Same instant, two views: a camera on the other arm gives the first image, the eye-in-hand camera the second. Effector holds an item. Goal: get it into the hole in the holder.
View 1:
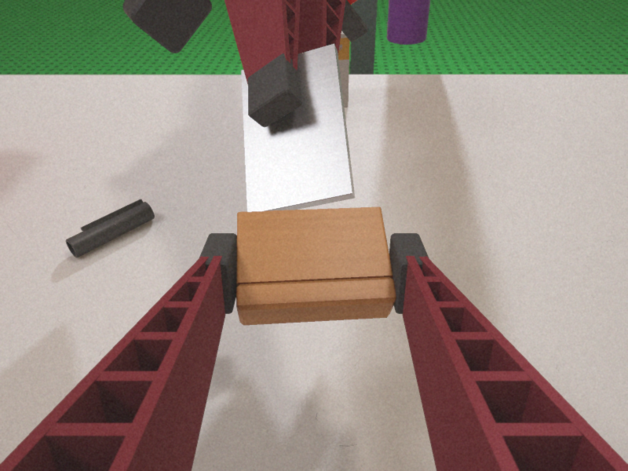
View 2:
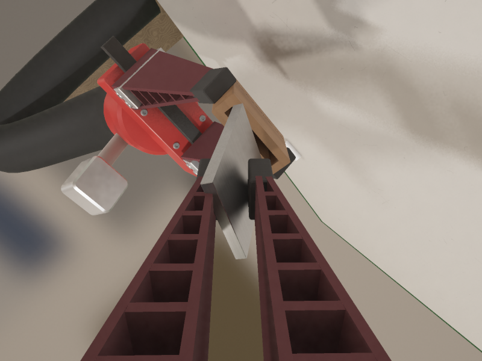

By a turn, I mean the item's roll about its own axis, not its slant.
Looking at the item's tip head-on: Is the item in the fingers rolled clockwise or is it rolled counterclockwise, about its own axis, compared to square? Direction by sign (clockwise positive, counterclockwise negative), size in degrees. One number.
19
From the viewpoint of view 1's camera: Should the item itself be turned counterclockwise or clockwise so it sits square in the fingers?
Counterclockwise
